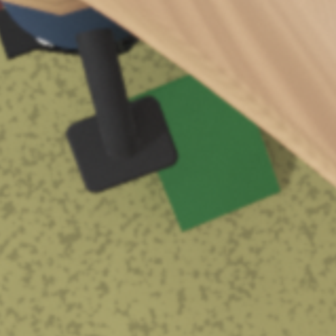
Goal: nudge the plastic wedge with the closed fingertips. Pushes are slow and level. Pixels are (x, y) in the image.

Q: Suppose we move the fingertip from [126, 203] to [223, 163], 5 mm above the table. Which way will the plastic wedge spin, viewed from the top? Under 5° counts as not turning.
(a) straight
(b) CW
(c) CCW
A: c
